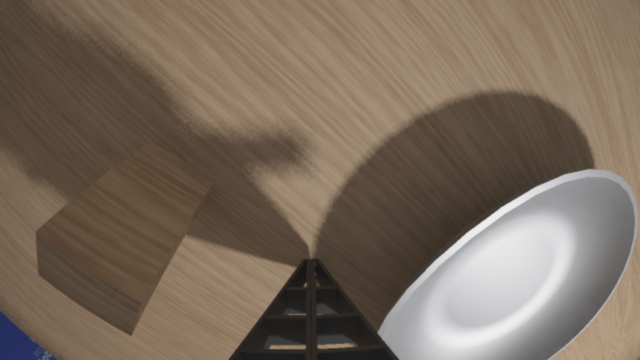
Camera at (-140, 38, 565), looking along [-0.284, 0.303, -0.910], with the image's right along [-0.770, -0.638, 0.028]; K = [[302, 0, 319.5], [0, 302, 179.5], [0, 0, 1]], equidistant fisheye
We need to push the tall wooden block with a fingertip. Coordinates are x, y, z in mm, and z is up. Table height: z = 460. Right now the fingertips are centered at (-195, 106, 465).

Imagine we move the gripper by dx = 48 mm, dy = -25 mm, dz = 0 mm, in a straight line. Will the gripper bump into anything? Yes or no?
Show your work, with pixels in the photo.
Path of the gripper's tip: (311, 269) to (251, 161)
Height above the table: 5 mm to 5 mm
After 31 mm, a finger hits the tall wooden block at (137, 308).
Answer: Yes
